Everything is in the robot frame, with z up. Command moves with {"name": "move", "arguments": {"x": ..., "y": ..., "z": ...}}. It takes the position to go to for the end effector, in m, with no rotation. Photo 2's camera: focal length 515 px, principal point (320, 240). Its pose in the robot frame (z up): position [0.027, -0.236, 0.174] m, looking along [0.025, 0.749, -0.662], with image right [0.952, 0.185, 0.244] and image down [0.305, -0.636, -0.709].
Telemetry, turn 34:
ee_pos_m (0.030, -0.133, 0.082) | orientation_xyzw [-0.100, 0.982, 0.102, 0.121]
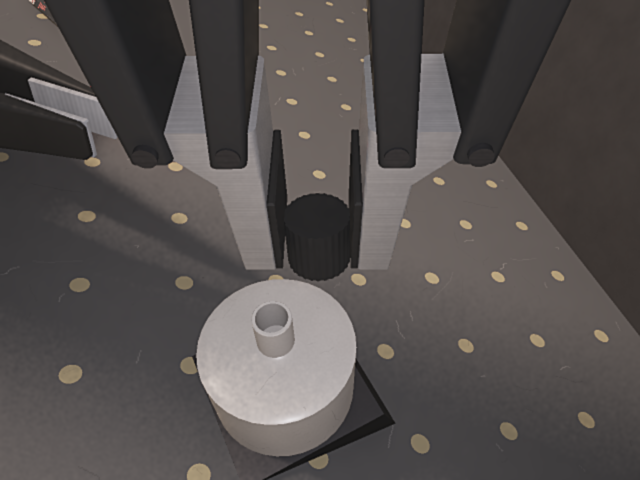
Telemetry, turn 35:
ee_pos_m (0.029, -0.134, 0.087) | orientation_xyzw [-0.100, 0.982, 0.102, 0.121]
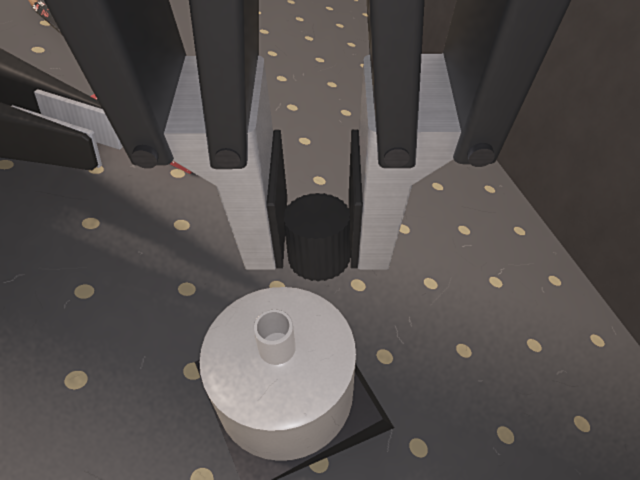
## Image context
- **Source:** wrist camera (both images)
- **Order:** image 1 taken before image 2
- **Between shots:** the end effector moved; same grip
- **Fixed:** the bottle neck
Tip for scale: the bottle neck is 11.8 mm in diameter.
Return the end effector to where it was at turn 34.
{"name": "move", "arguments": {"x": 0.030, "y": -0.133, "z": 0.082}}
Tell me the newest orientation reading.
[-0.100, 0.982, 0.102, 0.121]
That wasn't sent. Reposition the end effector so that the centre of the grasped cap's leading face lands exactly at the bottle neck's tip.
{"name": "move", "arguments": {"x": 0.023, "y": -0.142, "z": 0.062}}
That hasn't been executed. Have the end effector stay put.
{"name": "move", "arguments": {"x": 0.029, "y": -0.134, "z": 0.087}}
